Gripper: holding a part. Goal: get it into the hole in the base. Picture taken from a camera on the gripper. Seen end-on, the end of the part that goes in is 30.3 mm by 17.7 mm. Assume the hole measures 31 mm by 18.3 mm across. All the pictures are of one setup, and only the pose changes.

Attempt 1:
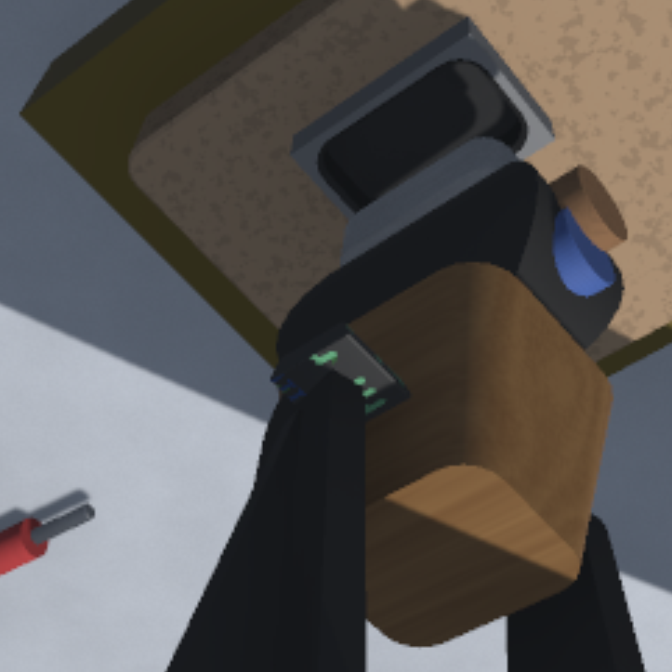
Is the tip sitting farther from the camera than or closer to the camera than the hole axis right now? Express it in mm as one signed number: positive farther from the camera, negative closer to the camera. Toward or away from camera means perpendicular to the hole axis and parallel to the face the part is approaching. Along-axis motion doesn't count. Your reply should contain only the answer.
+4.7
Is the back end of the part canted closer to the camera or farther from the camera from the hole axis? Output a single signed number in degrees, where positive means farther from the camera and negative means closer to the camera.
+2
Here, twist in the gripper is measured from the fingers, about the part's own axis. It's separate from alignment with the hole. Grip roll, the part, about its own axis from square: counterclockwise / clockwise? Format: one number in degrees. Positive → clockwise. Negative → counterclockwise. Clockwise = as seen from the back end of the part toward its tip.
+15
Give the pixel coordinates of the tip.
(446, 214)
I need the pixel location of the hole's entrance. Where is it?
(421, 147)
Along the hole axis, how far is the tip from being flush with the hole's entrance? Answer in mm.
12.8 mm

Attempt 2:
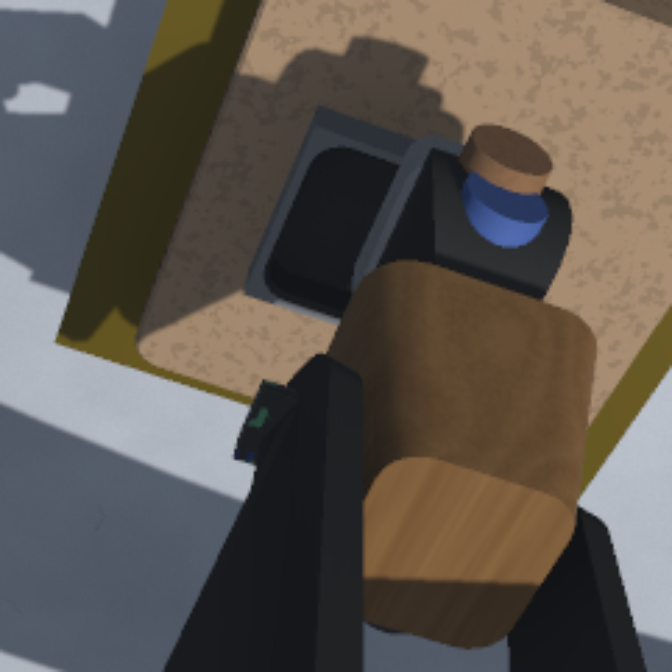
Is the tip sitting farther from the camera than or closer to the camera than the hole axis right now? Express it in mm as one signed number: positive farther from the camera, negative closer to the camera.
-9.2
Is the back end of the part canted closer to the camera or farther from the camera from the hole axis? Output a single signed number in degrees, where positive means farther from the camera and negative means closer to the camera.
-2
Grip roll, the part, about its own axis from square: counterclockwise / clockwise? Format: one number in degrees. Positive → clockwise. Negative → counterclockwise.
-16
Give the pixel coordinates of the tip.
(433, 222)
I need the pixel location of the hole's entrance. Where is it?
(344, 237)
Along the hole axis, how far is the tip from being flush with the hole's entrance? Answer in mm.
7.7 mm

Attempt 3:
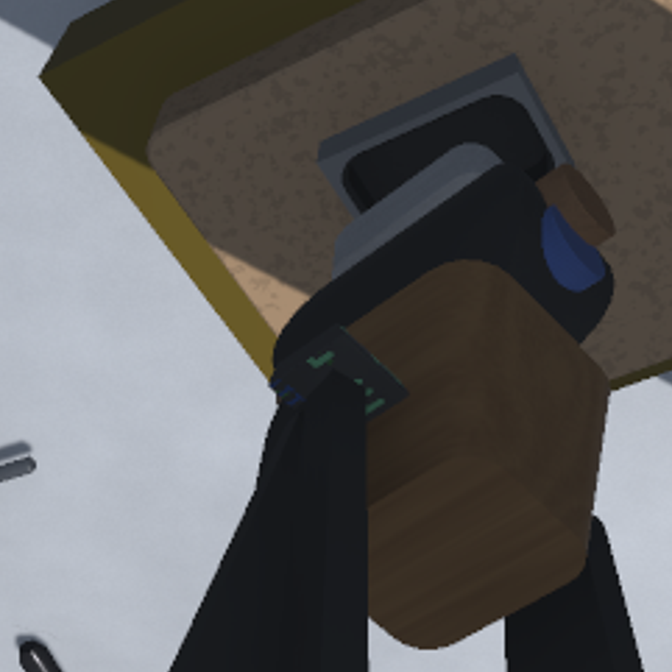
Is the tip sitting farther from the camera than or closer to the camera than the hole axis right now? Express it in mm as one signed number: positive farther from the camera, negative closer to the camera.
+0.9
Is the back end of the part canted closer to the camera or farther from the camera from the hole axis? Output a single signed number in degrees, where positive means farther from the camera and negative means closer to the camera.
-2
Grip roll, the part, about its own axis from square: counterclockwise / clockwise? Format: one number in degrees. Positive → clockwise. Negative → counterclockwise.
+13
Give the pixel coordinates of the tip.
(434, 222)
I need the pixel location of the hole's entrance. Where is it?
(447, 174)
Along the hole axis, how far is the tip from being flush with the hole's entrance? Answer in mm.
12.5 mm

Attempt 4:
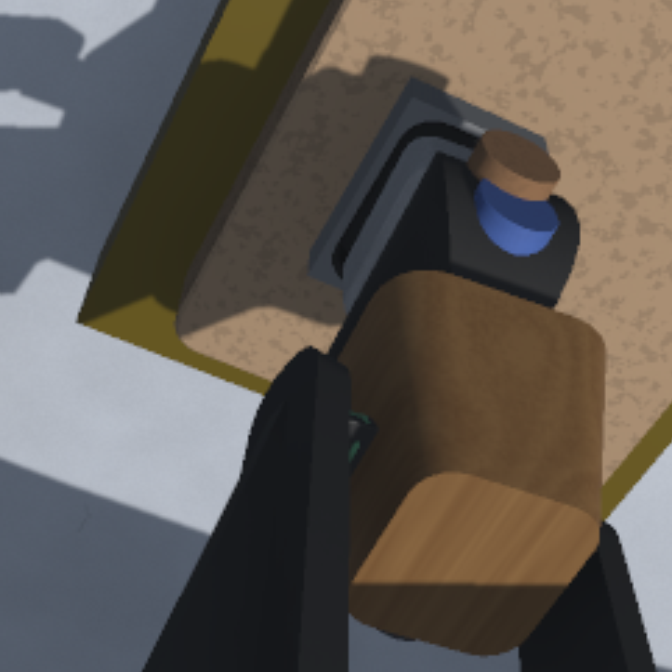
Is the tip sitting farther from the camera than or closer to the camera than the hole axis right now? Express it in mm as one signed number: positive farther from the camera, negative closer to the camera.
0.0
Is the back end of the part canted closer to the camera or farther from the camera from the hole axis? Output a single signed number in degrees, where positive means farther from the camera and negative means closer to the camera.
+1
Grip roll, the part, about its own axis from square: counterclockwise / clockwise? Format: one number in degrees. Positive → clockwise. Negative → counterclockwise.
-12
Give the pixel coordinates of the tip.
(425, 221)
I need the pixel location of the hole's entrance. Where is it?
(425, 219)
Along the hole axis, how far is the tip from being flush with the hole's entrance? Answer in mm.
0.5 mm

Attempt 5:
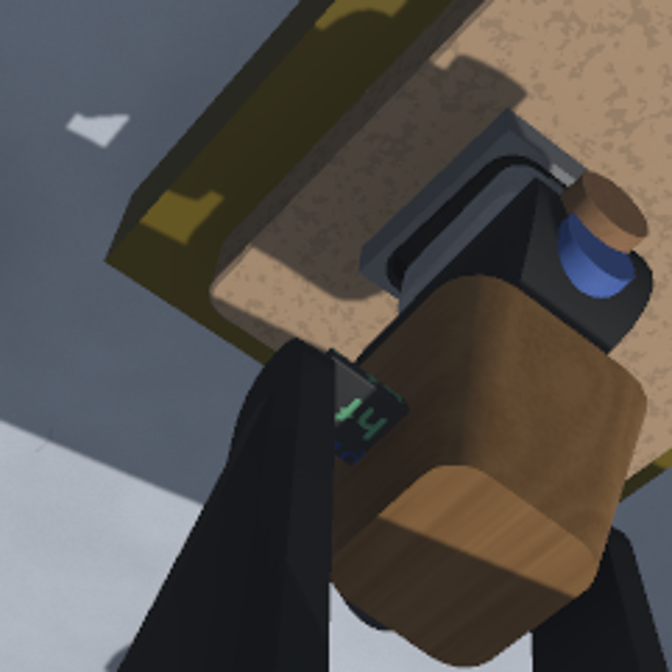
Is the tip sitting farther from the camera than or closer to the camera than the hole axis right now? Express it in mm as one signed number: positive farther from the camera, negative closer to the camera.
-1.8
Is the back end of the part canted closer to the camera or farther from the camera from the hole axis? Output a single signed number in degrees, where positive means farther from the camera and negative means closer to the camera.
-5
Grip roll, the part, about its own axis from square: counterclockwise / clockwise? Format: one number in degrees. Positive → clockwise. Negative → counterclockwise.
0
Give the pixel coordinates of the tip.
(498, 248)
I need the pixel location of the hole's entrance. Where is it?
(486, 244)
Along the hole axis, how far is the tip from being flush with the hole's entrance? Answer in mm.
3.6 mm

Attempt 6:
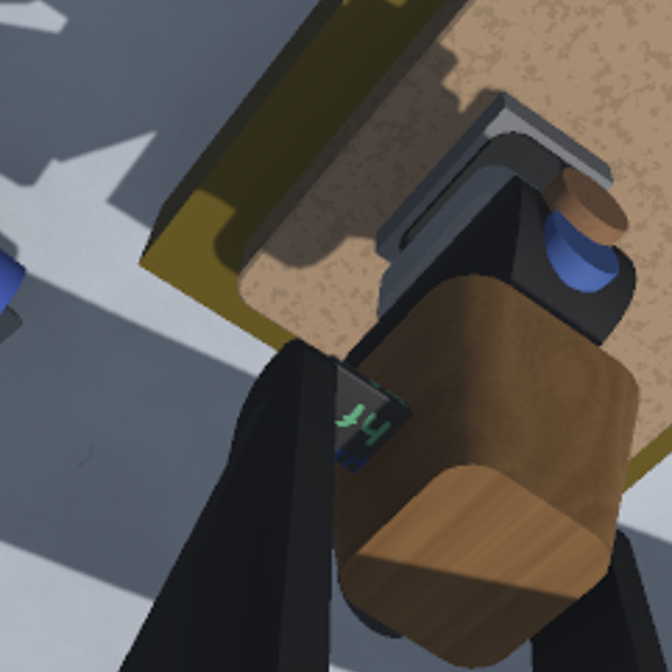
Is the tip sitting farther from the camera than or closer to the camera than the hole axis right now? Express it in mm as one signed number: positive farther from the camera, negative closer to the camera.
-5.8
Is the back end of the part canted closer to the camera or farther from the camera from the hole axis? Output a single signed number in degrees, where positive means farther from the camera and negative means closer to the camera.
-2
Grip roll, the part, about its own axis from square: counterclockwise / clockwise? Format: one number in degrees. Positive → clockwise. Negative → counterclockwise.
0
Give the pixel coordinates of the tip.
(473, 249)
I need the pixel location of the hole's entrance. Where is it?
(491, 219)
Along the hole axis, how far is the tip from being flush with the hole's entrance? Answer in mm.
18.1 mm

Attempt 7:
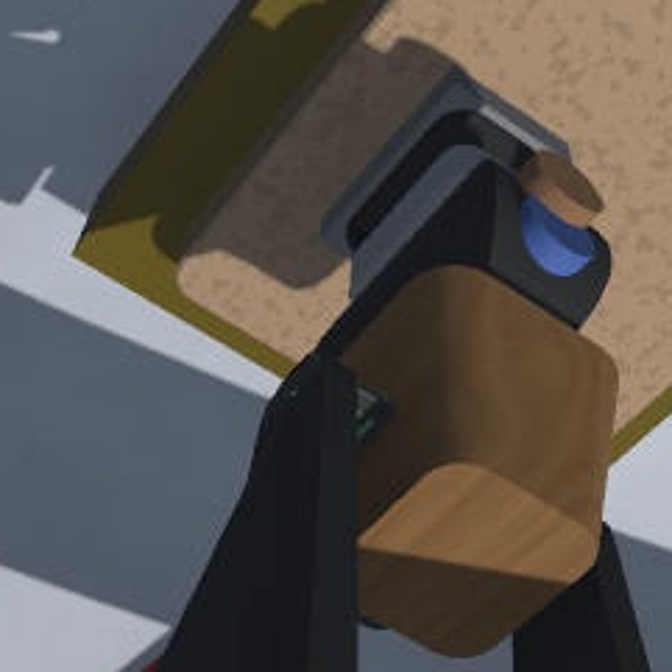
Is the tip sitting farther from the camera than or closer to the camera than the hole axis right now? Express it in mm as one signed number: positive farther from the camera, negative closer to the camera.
0.0
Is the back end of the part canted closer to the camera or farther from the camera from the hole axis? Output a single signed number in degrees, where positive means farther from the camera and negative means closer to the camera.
0
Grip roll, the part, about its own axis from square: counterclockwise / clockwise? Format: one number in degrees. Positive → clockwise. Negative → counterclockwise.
0
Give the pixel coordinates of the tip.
(443, 228)
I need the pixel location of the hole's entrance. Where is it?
(442, 203)
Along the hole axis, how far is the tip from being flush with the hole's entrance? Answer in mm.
7.4 mm

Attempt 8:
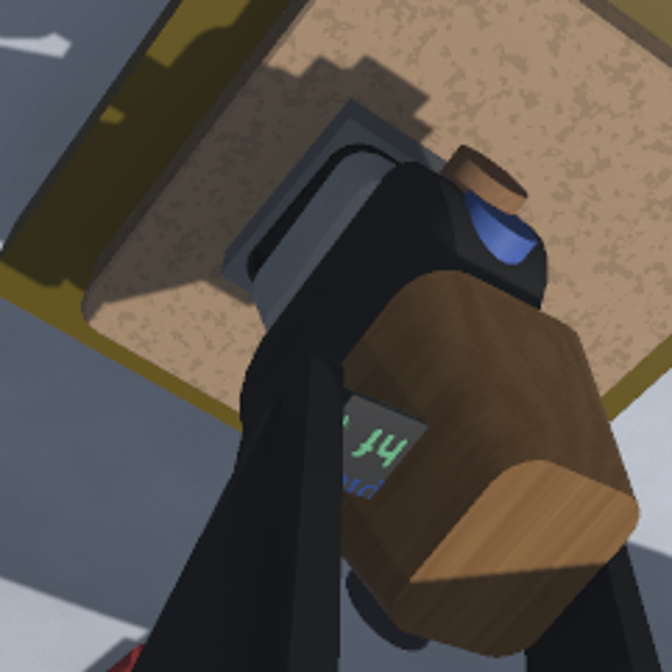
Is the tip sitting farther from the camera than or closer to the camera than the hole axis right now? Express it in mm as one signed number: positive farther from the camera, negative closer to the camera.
-3.2
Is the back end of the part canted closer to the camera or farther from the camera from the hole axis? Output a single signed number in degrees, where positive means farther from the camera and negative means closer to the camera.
-1
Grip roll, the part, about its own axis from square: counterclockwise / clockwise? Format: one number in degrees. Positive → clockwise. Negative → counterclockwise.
0
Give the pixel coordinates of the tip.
(340, 239)
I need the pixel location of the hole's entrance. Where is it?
(342, 237)
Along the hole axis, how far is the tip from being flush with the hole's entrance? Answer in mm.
5.6 mm
